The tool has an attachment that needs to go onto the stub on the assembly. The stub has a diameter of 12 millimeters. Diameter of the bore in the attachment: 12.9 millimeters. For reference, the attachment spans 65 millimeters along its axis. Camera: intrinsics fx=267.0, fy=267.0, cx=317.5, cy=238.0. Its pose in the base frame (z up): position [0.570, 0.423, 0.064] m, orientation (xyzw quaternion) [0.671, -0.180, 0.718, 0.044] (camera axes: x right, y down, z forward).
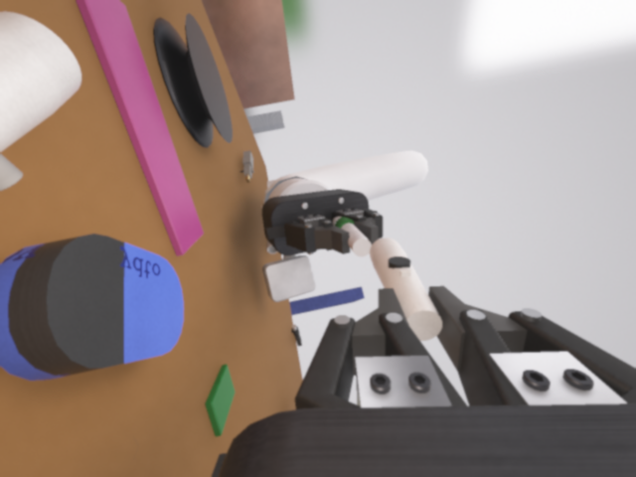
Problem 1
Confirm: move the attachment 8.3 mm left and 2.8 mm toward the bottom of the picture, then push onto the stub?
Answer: Not yet. Swing the attachment's tail end 8° right and 2° toward the top of the picture, pivoting on its leading end. Then make that move, and guide it straight on.
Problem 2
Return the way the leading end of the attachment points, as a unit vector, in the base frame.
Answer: [0.99, -0.01, 0.14]
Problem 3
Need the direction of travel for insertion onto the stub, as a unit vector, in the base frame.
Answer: [1.00, -0.02, -0.01]
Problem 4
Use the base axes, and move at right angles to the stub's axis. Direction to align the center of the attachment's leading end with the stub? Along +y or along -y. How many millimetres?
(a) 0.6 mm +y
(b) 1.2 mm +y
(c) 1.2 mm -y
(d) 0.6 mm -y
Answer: c
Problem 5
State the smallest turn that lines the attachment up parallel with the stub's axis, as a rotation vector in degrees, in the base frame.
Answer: [0, 8, -1]
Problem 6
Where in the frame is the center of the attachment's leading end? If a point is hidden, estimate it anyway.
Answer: (384, 252)
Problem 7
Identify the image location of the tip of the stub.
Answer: (362, 247)
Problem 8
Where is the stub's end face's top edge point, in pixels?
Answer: (362, 238)
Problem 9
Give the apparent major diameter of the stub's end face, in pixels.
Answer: 19 px
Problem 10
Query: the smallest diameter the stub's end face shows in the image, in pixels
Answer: 18 px
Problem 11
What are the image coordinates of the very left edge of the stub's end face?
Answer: (352, 248)
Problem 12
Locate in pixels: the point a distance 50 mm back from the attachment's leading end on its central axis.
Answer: (410, 301)
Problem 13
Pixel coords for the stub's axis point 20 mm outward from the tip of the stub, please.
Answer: (371, 259)
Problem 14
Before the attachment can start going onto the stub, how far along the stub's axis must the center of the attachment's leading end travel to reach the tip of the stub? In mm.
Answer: 17.2 mm
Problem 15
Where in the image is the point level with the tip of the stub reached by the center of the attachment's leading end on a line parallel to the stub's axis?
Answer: (375, 243)
